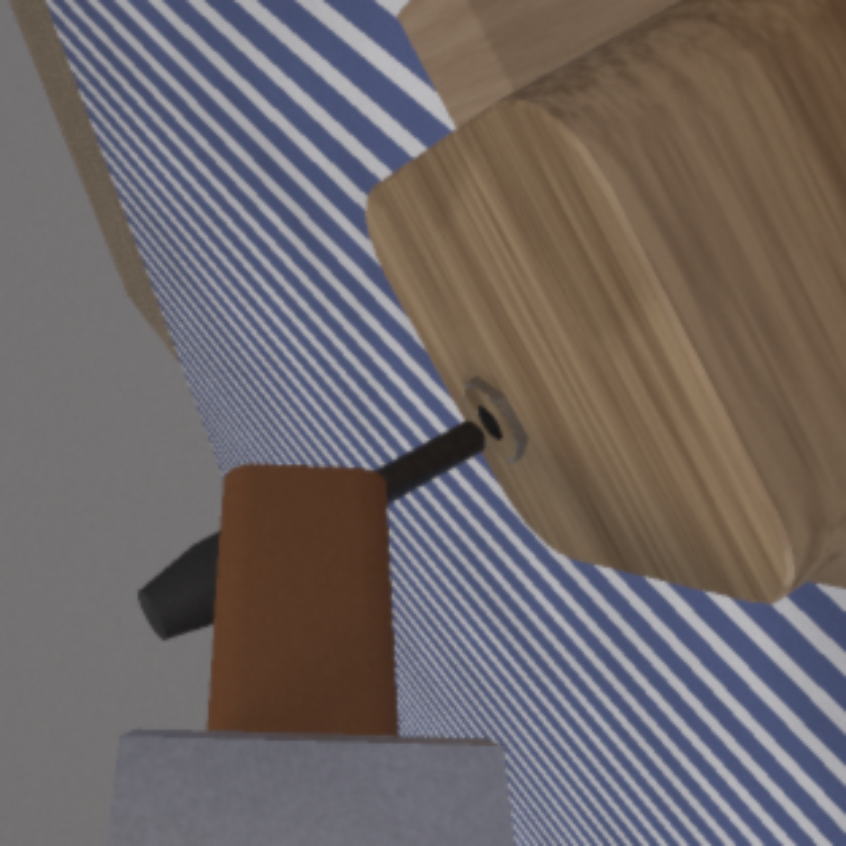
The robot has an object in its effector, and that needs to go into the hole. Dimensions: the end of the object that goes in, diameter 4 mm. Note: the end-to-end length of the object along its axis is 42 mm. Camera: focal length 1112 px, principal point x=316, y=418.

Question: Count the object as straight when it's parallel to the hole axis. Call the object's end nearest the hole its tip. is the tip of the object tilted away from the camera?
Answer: yes
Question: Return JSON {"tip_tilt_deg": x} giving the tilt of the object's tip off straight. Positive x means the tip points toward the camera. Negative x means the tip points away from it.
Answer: {"tip_tilt_deg": -11.7}
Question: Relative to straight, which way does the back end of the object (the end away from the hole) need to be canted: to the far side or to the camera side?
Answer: Far side
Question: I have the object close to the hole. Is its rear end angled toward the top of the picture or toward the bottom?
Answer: Top
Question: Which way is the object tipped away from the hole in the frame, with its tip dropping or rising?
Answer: dropping
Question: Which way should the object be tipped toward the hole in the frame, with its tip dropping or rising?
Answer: rising
